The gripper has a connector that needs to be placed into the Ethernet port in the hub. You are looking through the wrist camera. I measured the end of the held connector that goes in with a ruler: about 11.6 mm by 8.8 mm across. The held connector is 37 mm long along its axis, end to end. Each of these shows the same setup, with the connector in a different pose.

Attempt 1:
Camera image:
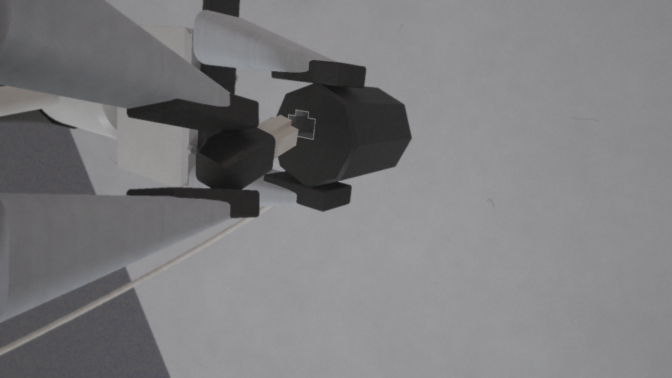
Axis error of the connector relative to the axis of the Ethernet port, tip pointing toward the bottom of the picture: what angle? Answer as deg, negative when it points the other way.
-17
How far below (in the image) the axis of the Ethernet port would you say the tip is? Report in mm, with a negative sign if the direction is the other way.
+1.1
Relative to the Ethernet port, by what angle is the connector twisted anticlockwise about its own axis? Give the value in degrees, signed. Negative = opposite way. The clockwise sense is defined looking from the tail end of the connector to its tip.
-16
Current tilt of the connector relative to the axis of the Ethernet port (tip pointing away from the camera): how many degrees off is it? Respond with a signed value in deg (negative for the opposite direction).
-2
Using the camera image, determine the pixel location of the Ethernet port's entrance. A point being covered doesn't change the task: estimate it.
[300, 126]

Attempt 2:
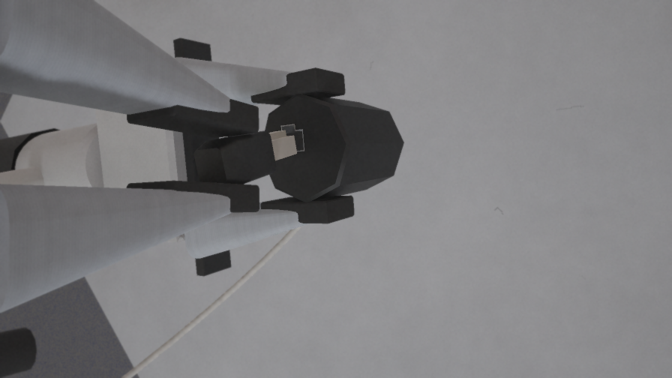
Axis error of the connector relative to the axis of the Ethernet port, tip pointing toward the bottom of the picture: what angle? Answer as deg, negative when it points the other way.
-9
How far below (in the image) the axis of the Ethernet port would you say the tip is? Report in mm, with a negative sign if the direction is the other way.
+1.5
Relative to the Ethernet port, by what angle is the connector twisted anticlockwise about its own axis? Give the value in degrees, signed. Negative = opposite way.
0
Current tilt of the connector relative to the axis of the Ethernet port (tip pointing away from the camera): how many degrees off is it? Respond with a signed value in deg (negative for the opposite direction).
+1
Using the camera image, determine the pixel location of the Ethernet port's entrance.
[289, 141]

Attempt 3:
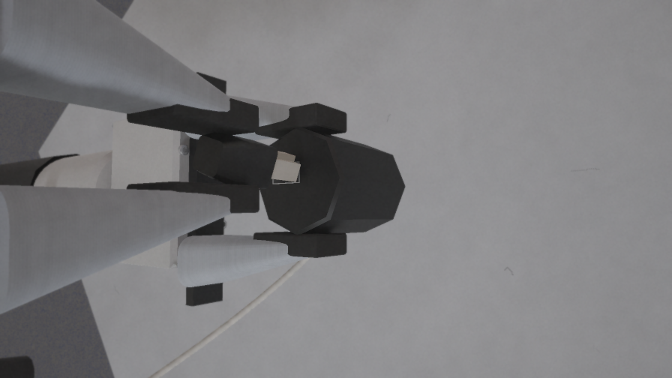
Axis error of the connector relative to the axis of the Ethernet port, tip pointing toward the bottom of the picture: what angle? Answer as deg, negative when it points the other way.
+1
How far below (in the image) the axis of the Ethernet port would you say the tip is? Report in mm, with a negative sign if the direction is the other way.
-1.5
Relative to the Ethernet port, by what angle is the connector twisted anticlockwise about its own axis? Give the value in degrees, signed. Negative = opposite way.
-19
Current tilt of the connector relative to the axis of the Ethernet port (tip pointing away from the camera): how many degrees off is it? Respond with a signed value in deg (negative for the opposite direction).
+1
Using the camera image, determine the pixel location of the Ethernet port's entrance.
[285, 172]

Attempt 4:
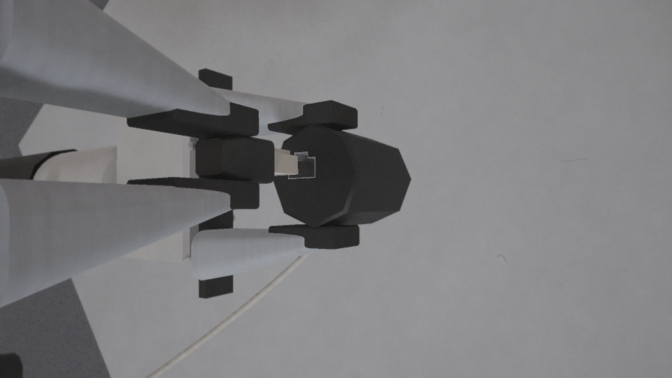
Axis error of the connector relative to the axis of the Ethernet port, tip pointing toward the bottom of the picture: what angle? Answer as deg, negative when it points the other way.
0
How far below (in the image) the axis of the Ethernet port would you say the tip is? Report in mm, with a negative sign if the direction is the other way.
0.0
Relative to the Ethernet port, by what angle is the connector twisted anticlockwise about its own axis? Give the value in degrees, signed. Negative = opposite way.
0
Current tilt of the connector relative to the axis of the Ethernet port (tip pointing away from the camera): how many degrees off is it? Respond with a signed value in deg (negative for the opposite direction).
0
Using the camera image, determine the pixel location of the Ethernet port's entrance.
[301, 168]

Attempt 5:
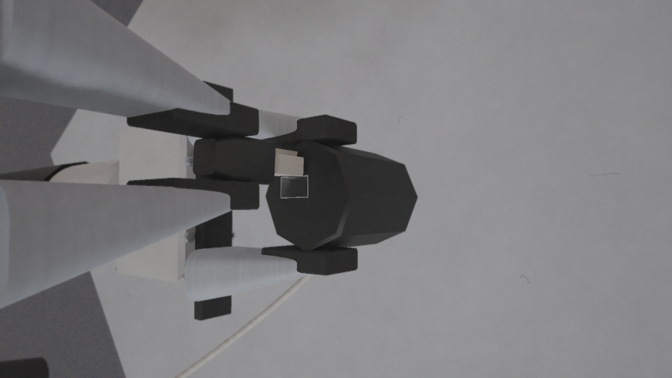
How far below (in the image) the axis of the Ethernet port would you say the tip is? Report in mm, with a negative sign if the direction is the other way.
-7.1
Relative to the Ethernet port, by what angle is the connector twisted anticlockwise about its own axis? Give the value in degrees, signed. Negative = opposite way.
-3
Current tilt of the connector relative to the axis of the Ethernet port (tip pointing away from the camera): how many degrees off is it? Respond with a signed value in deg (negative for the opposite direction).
-4
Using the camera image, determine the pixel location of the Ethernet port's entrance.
[294, 186]

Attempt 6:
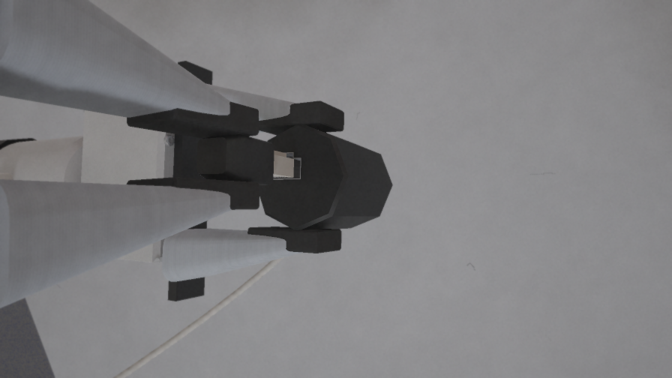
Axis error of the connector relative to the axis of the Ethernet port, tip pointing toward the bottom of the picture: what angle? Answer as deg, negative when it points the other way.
0
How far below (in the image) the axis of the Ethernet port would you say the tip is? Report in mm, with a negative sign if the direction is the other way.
+0.3
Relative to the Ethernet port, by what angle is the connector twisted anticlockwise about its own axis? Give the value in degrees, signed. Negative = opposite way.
0
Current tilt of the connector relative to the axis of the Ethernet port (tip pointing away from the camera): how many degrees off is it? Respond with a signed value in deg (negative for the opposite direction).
0
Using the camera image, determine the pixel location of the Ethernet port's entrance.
[285, 168]

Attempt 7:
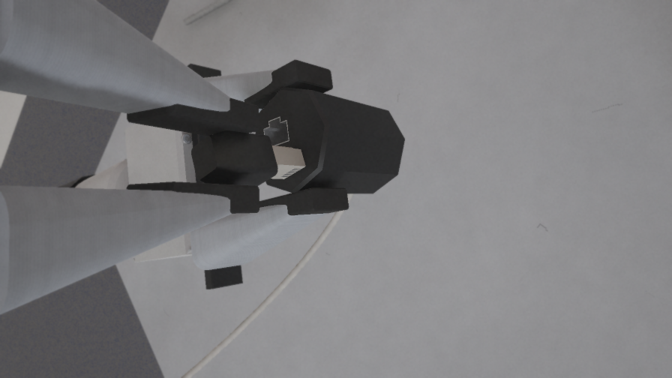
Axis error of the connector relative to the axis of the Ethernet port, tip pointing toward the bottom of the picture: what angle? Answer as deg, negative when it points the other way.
0
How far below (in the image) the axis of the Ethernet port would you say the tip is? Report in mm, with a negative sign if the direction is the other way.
+10.2
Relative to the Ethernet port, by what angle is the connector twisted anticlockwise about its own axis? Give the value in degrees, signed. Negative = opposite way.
+12
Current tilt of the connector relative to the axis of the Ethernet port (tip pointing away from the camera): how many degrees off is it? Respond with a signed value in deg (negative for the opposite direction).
0
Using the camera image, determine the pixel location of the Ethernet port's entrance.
[276, 134]

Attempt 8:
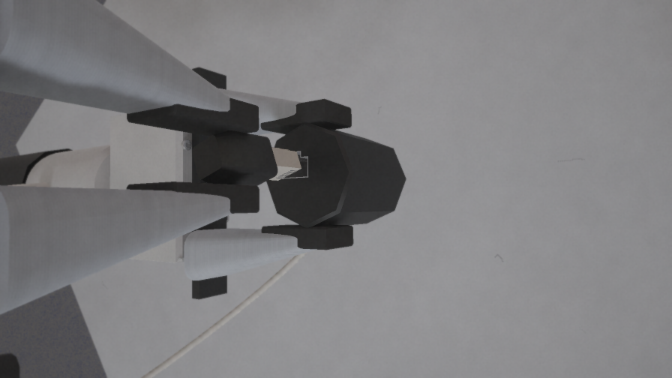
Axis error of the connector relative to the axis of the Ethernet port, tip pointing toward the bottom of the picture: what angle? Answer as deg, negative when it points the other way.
0
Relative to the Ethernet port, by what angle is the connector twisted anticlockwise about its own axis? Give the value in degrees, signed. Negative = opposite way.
+19
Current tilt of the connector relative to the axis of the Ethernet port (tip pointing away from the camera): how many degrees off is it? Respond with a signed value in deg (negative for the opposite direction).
-3
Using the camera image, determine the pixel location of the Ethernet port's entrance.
[294, 167]
